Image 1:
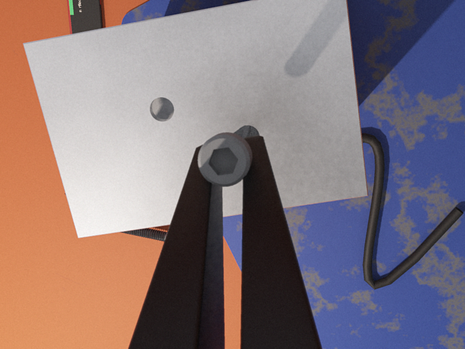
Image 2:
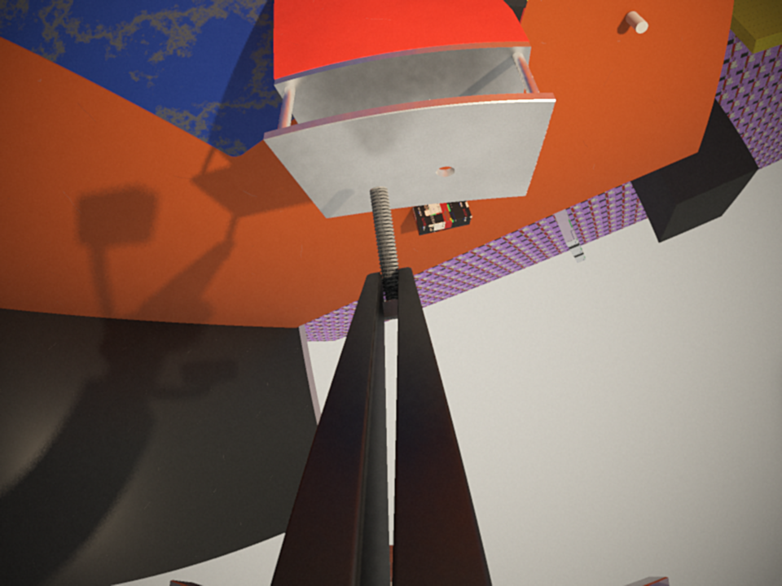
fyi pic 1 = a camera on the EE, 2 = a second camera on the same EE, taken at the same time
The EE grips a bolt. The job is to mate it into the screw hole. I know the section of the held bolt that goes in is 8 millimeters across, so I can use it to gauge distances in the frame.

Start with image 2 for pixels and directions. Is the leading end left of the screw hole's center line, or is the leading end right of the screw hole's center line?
left
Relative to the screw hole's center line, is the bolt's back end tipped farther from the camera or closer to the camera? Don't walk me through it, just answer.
farther
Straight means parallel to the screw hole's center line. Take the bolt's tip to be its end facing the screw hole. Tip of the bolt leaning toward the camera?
Yes
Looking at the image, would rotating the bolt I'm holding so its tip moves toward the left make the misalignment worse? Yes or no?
Yes
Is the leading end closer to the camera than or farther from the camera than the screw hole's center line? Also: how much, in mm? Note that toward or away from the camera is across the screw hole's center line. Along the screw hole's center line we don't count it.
closer, 9.9 mm
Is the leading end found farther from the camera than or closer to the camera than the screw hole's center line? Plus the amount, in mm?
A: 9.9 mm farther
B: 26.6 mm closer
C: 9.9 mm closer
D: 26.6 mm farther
C
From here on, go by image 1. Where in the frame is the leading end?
[248, 136]
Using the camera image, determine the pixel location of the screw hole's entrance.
[161, 109]
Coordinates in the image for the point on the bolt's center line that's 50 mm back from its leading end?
[225, 158]
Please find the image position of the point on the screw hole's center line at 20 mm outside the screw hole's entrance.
[150, 120]
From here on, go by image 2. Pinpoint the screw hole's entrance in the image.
[445, 171]
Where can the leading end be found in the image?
[378, 189]
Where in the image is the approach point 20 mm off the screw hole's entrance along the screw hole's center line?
[451, 209]
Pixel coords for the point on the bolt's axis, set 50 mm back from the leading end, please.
[395, 307]
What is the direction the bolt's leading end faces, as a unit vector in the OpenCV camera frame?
[-0.14, -0.98, 0.12]
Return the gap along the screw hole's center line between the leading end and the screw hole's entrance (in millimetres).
12.7 mm
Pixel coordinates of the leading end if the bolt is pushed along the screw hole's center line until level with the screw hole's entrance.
[377, 165]
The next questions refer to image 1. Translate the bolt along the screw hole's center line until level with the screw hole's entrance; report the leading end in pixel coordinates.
[249, 128]
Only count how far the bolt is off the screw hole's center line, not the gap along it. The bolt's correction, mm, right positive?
-31.1 mm
